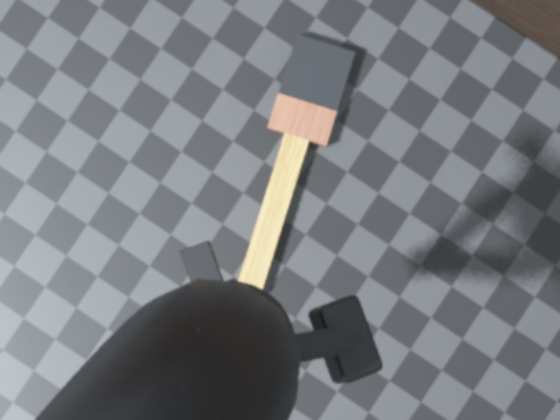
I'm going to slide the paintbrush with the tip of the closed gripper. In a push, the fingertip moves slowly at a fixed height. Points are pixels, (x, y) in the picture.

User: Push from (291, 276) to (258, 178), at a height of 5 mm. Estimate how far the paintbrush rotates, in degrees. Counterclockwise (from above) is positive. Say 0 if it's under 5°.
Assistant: -27
